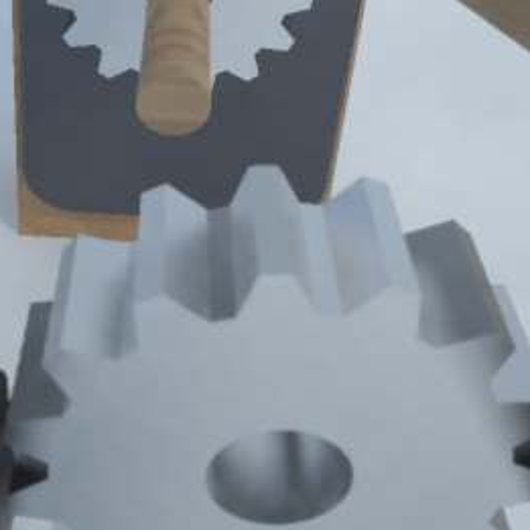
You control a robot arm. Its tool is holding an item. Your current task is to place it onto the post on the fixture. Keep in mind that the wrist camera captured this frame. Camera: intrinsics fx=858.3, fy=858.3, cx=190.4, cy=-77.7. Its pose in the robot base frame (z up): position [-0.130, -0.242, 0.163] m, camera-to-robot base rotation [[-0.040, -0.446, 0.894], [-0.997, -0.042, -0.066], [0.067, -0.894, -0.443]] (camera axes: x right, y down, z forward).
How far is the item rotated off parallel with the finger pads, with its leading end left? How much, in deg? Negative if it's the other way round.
0.0

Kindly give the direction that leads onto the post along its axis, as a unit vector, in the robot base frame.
[1.00, -0.05, 0.00]

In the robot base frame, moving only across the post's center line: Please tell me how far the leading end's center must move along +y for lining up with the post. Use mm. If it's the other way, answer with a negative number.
10.7

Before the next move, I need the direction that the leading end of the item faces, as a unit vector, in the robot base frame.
[1.00, -0.04, -0.03]

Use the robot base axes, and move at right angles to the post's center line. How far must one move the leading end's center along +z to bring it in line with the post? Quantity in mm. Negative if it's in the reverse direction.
-3.1

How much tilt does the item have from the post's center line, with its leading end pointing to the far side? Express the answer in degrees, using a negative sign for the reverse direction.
1.5

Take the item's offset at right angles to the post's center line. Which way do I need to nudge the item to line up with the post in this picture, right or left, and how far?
Left, 10.9 mm

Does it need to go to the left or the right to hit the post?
left

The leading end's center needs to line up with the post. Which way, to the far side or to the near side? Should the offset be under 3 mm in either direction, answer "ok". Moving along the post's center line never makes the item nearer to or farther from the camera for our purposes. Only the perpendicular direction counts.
ok

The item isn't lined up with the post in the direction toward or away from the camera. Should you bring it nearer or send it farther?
Farther

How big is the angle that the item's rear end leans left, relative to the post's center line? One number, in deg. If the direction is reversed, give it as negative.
-0.7

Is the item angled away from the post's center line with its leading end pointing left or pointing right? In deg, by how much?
left, 0.7°
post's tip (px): (173, 105)
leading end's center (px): (267, 356)
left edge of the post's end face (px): (136, 106)
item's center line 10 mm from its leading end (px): (276, 453)
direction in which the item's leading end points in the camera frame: [0.00, -0.42, 0.91]
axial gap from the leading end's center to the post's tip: 43.0 mm
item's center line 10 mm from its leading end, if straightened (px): (275, 455)
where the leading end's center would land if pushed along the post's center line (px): (247, 93)
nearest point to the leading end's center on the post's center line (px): (160, 371)
